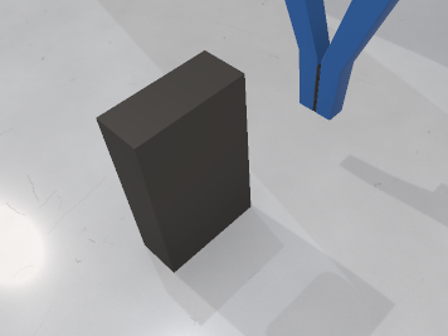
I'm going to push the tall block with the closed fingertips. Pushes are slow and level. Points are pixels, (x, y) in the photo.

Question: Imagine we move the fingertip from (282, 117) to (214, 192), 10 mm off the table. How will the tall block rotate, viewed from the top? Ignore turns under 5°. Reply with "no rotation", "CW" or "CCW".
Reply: no rotation
